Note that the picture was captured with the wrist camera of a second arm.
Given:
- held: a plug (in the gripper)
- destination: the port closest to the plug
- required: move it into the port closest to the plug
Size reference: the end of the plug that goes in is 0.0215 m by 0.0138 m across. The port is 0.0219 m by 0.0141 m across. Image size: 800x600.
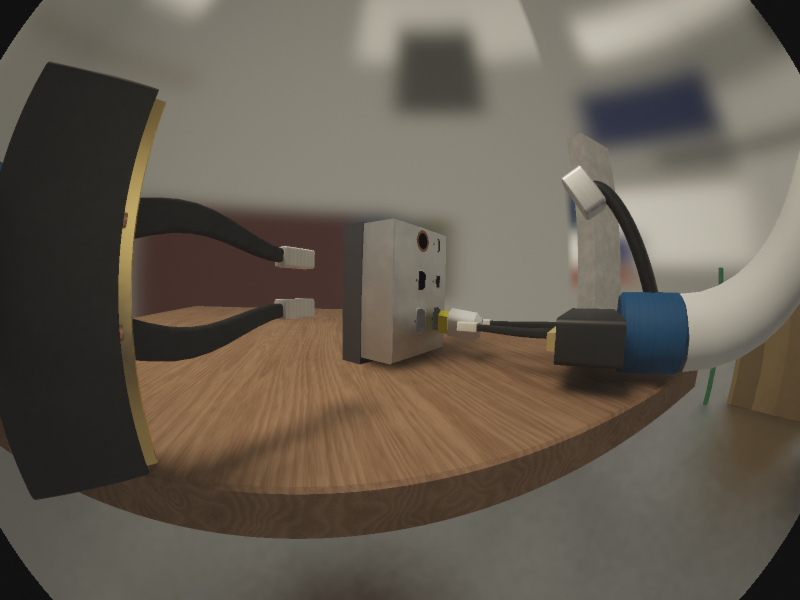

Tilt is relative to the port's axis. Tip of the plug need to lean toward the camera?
No

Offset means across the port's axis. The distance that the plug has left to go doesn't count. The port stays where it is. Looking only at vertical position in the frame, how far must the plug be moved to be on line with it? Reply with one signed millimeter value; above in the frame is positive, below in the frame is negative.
+1.6 mm

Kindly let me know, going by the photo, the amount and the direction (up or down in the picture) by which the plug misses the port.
Down, 1.6 mm

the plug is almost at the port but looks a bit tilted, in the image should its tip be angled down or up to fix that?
its tip should be angled down.
